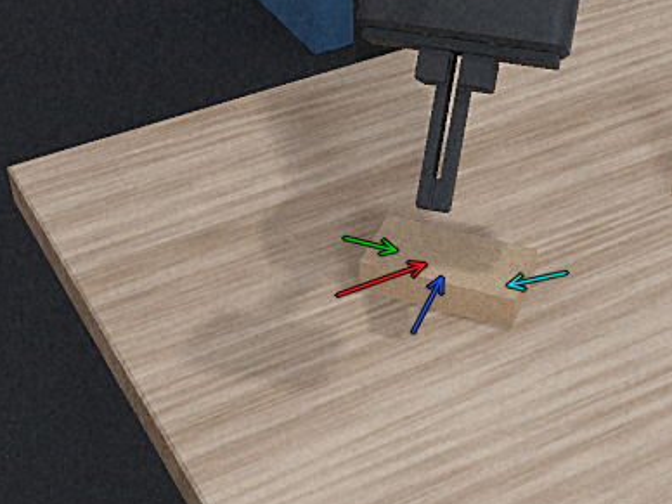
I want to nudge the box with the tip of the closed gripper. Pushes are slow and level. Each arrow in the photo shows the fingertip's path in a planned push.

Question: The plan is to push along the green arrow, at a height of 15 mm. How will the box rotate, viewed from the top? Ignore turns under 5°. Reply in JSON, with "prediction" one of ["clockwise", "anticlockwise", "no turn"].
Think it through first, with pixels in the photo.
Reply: The push goes from (344, 238) to (395, 250).
In the photo, it goes mostly right.
The center of mass is at (447, 269). Projected to the push's height, it's at (448, 263).
The push's line passes through the center of mass.
Pushing right, through the center of mass, slides it with almost no turn.
Answer: {"prediction": "no turn"}
